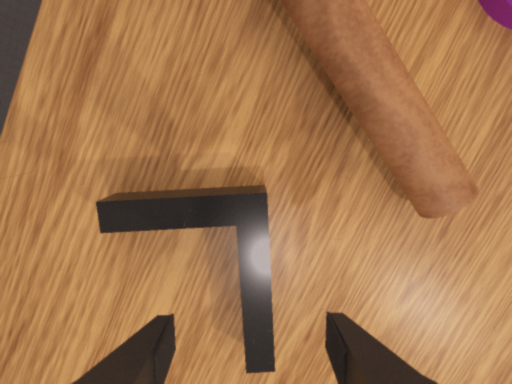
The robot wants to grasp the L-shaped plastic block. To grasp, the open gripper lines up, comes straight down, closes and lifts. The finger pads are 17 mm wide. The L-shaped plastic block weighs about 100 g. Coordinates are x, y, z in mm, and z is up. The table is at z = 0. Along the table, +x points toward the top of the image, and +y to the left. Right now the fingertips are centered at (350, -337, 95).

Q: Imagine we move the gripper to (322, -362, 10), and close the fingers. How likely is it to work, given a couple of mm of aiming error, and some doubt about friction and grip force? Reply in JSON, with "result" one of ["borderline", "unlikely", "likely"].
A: {"result": "borderline"}
